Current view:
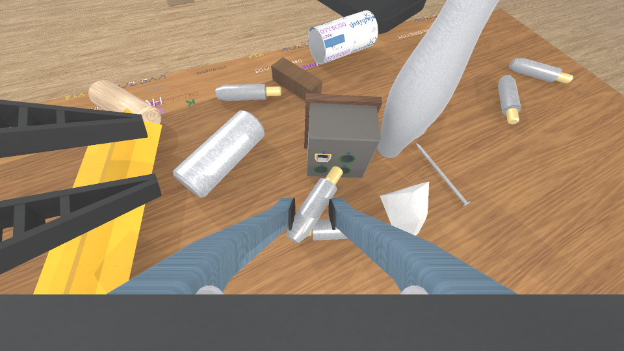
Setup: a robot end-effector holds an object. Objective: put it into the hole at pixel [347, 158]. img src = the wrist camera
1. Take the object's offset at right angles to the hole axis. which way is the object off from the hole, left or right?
left
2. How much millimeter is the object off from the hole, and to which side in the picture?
6.0 mm to the left
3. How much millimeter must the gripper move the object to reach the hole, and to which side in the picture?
6.0 mm to the right
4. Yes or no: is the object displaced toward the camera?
No
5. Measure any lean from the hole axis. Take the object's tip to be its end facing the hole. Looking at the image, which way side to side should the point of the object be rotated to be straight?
Left
